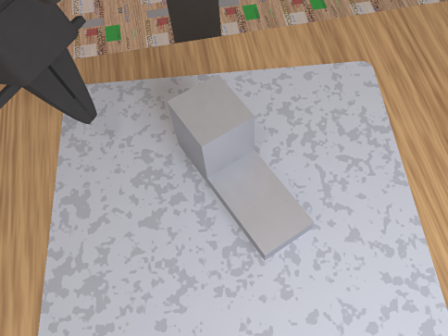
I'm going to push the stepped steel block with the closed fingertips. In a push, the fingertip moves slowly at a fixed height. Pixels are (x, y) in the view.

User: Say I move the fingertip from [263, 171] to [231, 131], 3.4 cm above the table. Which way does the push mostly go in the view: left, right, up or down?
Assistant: up

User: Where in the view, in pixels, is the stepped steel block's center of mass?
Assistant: [224, 149]

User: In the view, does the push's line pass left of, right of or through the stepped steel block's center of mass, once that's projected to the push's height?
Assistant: Right of it

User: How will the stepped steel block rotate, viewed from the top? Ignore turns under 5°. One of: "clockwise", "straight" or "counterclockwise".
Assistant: counterclockwise
